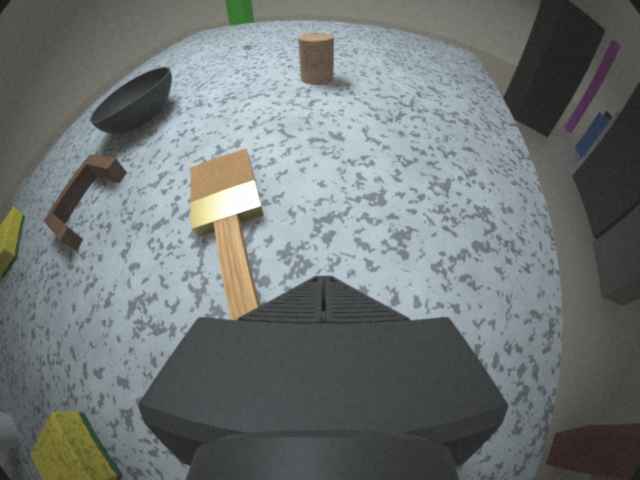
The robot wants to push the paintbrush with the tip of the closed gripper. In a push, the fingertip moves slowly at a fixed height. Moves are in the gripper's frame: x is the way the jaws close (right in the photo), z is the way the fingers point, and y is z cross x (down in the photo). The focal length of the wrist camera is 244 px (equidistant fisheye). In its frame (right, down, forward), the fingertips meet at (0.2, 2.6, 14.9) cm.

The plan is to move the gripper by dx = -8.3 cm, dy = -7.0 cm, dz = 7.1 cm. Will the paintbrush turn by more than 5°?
Yes.

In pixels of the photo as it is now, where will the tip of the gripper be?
(228, 168)
